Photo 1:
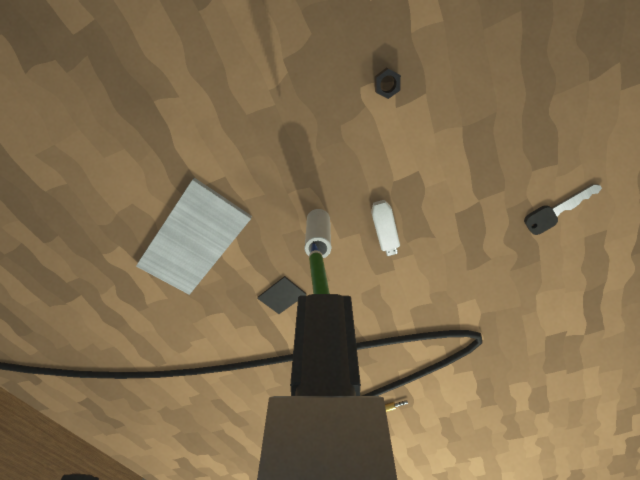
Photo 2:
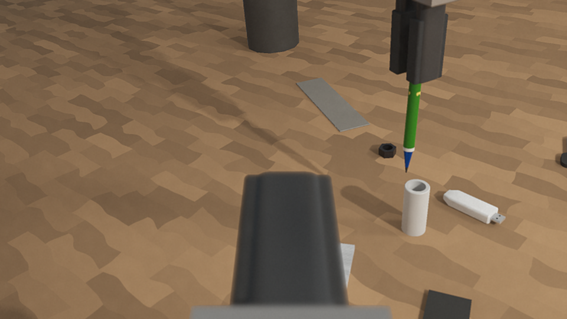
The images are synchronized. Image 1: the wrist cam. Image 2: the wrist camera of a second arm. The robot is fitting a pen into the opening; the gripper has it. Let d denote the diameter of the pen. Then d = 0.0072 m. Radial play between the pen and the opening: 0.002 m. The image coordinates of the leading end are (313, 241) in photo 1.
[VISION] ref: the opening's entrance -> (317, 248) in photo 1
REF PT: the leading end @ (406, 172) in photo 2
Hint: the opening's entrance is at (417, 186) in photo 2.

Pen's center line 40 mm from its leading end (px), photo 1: (319, 281)
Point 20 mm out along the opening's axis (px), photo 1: (317, 268)
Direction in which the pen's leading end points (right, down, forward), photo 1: [-0.10, -0.47, 0.88]
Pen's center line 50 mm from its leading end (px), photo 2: (413, 100)
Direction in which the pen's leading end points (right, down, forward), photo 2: [0.02, 0.89, 0.46]
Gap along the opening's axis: 6 mm
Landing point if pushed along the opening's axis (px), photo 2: (405, 180)
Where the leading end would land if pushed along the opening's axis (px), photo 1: (313, 235)
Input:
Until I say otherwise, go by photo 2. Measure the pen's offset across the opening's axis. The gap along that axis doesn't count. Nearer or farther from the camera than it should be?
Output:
farther
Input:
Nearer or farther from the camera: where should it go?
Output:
nearer
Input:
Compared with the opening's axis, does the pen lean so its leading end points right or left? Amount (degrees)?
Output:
Left, 1 deg
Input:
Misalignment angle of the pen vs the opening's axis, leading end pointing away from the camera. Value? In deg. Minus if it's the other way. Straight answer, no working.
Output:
-7
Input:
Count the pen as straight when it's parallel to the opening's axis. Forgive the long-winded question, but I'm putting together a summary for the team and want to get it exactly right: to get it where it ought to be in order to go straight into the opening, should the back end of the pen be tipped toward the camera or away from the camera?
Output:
Toward
